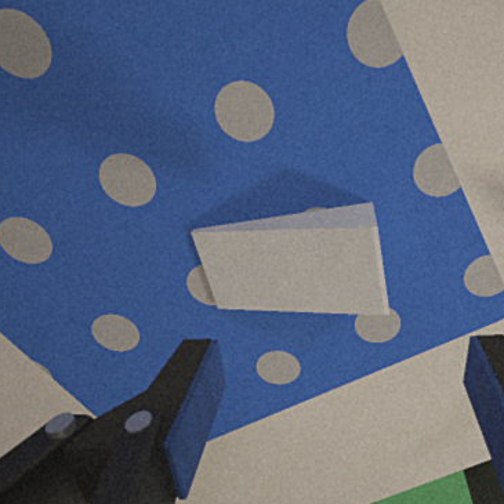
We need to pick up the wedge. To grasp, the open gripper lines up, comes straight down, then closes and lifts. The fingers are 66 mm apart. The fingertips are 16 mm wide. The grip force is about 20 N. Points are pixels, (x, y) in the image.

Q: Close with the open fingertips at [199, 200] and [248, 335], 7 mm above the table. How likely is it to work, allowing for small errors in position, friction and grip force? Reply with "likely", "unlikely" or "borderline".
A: borderline
